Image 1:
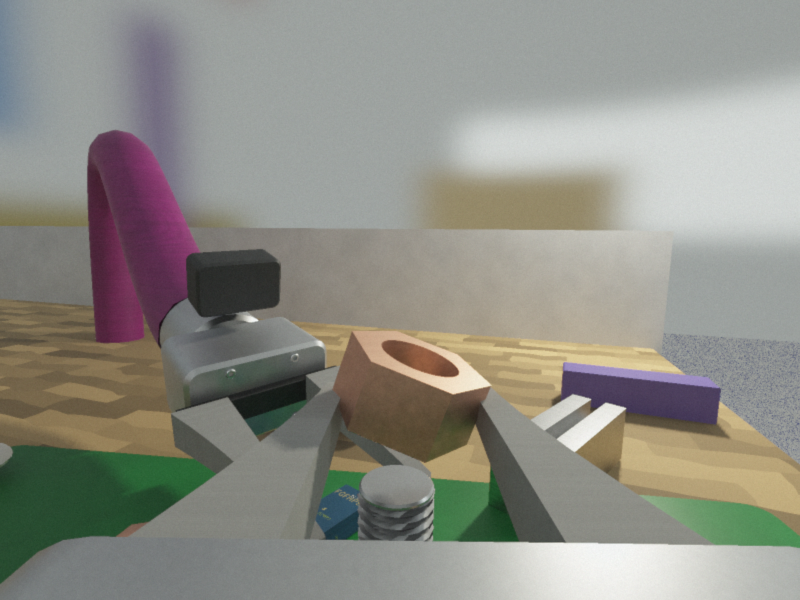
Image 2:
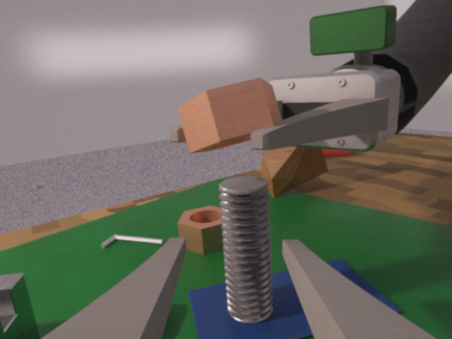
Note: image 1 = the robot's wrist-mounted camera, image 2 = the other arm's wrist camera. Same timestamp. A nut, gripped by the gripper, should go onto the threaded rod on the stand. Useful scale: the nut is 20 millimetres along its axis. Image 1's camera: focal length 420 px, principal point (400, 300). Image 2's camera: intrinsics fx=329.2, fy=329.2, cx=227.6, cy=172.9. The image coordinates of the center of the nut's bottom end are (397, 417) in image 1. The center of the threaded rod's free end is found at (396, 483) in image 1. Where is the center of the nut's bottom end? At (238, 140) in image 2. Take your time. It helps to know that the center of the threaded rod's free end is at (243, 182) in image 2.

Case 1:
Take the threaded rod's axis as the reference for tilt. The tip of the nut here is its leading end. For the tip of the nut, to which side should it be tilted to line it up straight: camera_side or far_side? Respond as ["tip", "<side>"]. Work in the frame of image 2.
["tip", "far_side"]

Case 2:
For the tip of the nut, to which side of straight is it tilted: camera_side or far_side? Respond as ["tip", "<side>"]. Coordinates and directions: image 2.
["tip", "camera_side"]

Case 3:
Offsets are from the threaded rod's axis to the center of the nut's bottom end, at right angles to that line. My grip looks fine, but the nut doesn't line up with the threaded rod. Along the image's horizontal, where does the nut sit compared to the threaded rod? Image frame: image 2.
To the left of it.

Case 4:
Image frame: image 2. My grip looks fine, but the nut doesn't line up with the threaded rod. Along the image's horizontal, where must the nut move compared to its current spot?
To the right of it.

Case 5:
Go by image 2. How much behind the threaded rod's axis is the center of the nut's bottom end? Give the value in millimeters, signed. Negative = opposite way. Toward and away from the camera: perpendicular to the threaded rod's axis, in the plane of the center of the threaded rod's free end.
-2

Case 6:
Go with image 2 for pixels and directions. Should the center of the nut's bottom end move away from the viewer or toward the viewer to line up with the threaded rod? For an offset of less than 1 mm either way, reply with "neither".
Away
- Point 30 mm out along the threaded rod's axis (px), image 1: (398, 389)
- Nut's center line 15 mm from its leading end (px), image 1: (414, 373)
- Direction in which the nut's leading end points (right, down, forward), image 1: [-0.33, 0.93, 0.18]
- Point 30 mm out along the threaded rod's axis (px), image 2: (240, 118)
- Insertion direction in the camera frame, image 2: [0.06, 0.96, 0.27]
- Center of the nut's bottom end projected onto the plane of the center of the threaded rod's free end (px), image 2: (240, 184)
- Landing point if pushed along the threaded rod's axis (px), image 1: (396, 479)

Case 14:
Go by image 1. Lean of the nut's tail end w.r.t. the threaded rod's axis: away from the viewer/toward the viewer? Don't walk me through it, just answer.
Toward

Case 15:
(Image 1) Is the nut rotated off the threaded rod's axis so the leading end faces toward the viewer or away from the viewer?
Away
